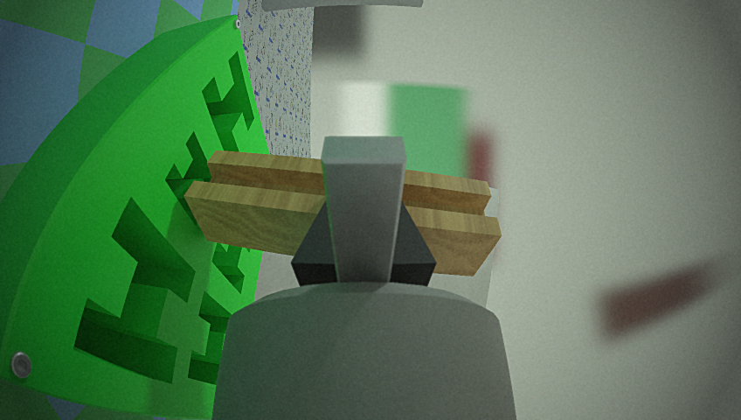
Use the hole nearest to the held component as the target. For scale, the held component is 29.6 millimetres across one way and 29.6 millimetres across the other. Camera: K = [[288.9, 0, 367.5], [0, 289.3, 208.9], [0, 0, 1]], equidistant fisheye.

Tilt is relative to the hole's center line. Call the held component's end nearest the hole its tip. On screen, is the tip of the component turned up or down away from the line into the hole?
up
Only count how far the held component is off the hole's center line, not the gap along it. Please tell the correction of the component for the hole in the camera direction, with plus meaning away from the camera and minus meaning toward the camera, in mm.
-7.8 mm
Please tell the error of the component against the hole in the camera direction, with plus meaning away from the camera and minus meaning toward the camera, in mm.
+7.8 mm
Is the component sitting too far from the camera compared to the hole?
Yes
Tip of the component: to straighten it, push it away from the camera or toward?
Toward
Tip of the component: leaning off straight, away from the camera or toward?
Away
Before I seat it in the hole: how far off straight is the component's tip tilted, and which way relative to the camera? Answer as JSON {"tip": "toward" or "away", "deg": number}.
{"tip": "away", "deg": 2}
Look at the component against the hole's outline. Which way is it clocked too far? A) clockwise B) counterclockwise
A
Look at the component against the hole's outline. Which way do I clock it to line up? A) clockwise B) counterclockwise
B
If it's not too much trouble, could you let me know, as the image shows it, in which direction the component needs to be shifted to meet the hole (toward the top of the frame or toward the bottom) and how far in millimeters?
Toward the top of the frame, 7.9 mm
